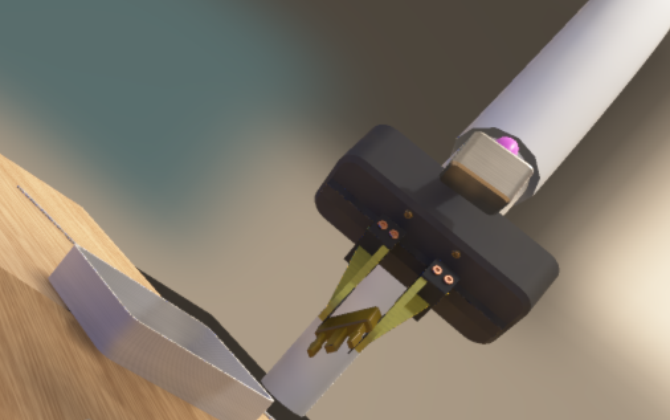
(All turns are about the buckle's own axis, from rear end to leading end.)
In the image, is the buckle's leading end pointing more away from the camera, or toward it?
toward

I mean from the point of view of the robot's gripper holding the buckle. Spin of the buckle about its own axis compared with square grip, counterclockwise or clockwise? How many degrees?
counterclockwise, 32°

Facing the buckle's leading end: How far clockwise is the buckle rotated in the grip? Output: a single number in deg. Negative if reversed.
32

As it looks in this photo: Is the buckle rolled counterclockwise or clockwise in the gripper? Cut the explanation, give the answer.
clockwise

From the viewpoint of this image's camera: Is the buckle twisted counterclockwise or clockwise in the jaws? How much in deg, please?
clockwise, 32°
